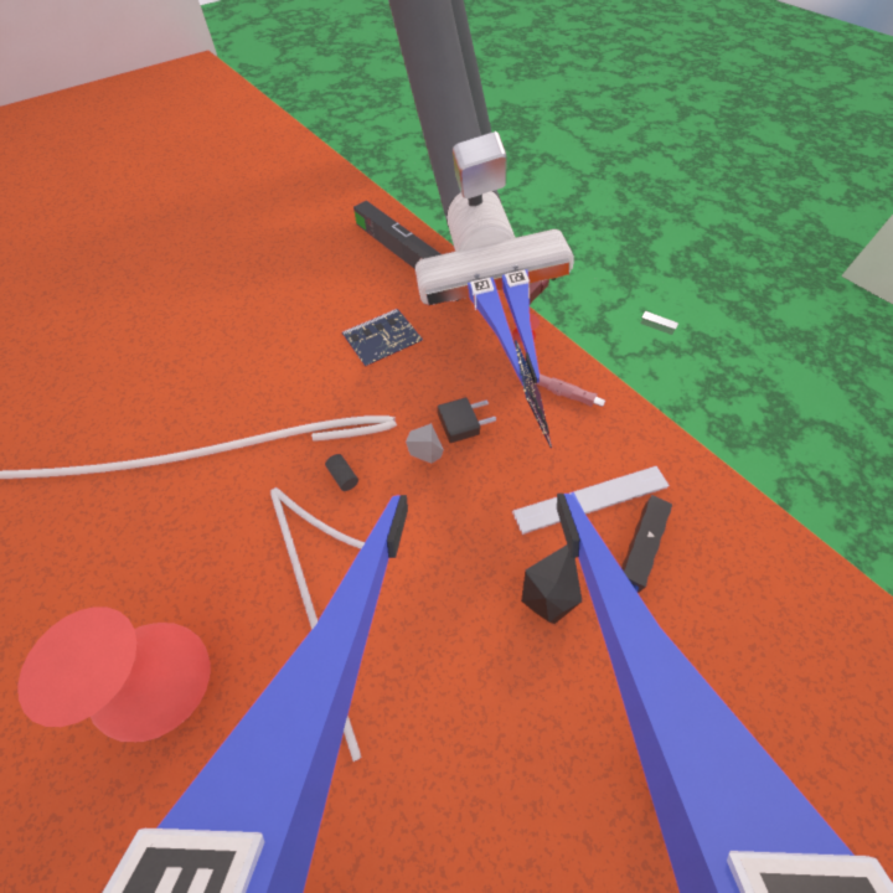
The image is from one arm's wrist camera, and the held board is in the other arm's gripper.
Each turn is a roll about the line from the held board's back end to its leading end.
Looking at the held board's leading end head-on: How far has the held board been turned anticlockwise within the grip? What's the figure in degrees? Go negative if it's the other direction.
+15
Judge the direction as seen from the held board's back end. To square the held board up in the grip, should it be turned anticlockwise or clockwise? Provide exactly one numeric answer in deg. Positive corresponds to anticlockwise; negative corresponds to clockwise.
+15
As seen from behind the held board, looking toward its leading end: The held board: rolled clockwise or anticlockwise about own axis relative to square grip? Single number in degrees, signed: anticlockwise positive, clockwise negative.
-15
